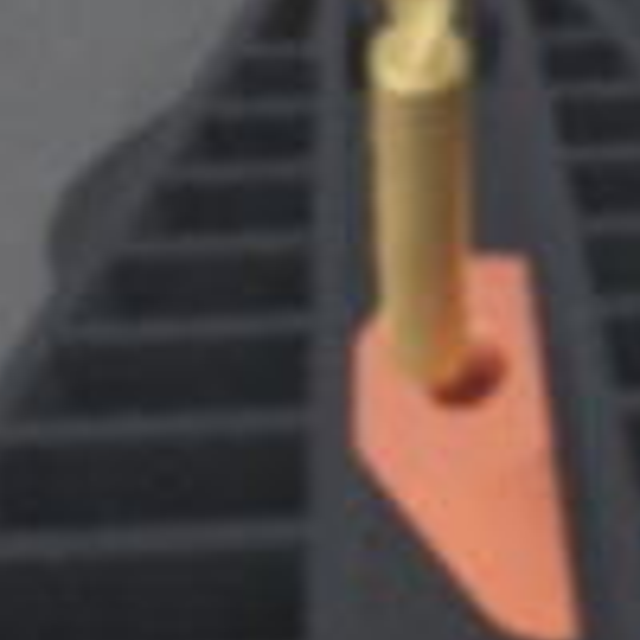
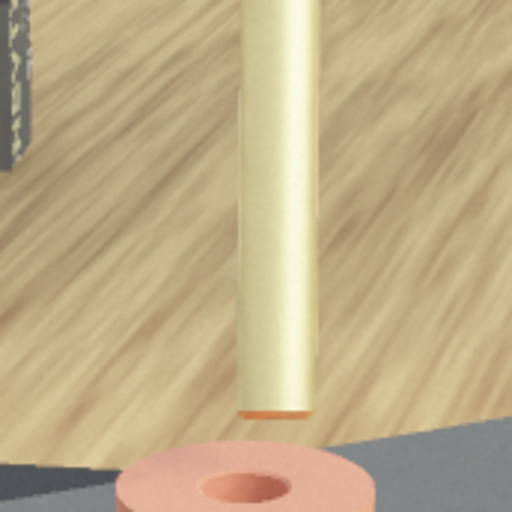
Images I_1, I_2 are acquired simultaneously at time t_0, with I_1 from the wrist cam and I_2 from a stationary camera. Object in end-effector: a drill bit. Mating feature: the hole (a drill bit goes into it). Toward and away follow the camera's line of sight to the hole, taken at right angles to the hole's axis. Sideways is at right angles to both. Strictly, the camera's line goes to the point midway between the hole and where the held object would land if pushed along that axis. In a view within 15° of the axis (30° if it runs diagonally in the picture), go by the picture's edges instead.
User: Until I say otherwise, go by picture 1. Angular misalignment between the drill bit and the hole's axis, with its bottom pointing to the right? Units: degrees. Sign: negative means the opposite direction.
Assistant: -19

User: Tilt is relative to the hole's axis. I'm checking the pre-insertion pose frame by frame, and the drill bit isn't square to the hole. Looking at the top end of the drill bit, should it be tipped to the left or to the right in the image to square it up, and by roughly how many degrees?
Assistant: To the left, about 19°

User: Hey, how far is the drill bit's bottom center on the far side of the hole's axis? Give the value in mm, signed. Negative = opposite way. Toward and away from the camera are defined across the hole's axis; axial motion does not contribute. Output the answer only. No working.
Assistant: -2

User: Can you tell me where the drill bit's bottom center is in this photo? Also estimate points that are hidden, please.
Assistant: (428, 356)

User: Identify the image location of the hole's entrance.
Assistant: (466, 369)

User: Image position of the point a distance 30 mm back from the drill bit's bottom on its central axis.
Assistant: (419, 93)

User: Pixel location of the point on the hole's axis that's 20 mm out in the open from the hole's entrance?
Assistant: (359, 220)

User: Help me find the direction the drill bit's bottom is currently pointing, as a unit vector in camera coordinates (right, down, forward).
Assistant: [0.01, 0.69, 0.73]

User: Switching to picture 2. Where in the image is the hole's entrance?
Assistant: (244, 485)

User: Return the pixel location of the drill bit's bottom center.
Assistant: (275, 419)

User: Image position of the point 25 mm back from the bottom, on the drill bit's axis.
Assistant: (278, 90)

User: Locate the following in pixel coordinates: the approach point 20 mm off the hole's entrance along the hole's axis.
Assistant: (249, 236)

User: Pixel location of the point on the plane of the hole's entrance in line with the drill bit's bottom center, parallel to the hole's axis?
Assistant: (274, 489)

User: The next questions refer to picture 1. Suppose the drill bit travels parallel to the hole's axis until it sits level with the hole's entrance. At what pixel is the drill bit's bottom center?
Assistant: (457, 397)
